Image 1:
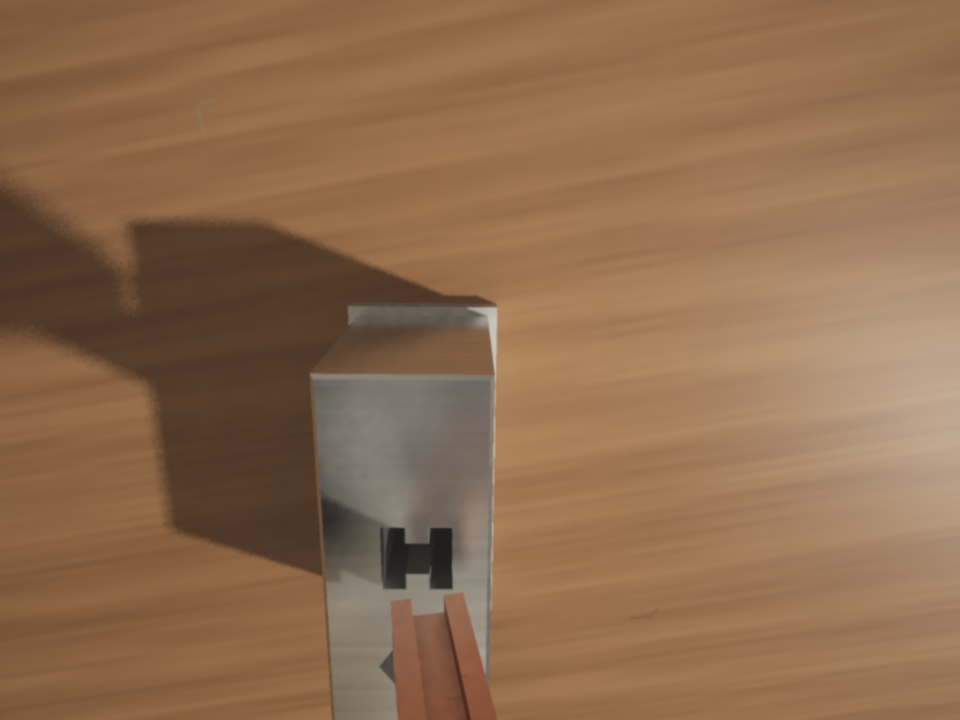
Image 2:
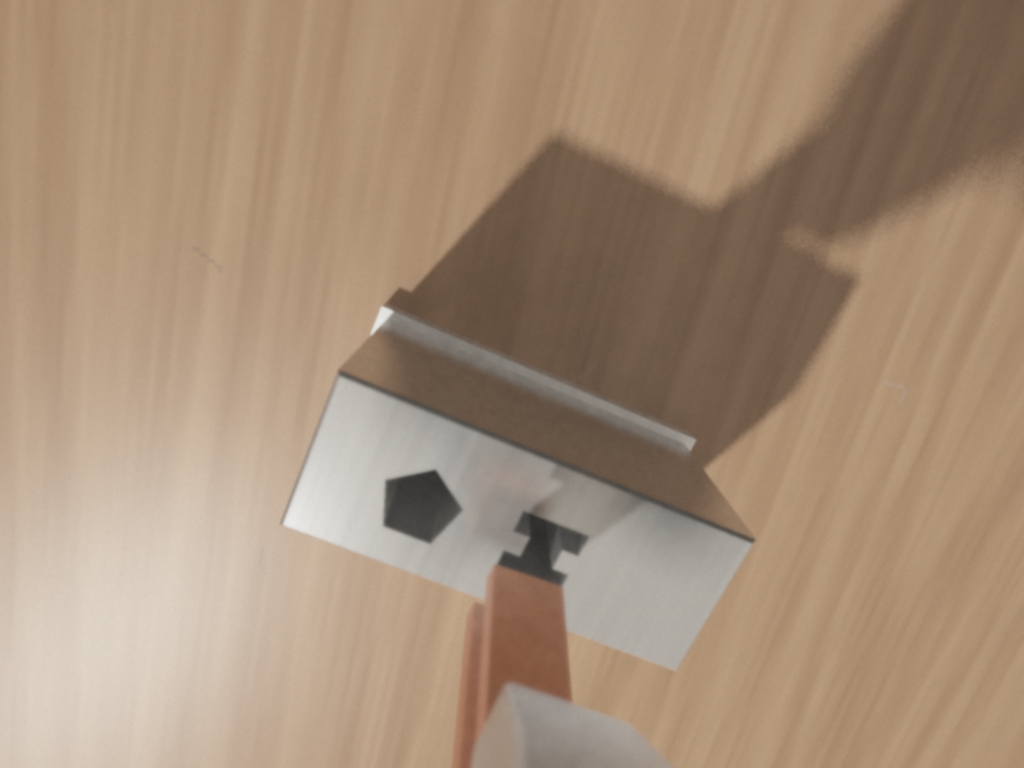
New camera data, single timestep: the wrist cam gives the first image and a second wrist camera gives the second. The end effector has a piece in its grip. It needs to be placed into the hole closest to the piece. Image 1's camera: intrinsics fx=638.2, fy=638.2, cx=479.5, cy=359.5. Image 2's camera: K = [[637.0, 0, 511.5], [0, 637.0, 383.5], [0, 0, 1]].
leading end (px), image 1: (427, 627)
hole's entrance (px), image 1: (417, 559)
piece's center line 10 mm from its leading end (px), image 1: (437, 683)
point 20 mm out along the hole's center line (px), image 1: (402, 664)
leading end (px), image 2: (514, 599)
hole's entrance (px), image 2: (541, 553)
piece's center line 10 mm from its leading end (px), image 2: (513, 667)
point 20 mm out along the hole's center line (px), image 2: (552, 651)
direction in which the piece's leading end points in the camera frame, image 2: [0.01, -0.44, 0.90]
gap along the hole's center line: 9.8 mm
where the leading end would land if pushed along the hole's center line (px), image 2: (512, 557)
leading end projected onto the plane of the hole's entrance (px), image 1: (432, 580)

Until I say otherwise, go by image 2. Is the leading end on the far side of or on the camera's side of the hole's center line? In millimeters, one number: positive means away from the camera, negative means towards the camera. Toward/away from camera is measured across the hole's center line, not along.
0.3

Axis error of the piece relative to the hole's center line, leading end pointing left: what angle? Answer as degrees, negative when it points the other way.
-2

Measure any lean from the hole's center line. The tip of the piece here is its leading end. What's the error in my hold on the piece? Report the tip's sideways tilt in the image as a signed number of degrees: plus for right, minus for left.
2°

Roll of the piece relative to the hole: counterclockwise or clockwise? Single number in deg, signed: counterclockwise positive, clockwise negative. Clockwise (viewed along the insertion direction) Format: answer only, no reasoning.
1

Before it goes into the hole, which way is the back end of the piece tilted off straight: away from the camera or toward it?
The back end is tilted 10° away from the camera.

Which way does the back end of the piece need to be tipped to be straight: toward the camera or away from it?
The back end needs to be tipped toward the camera.

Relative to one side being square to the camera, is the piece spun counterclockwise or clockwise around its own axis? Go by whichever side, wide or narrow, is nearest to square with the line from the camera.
clockwise
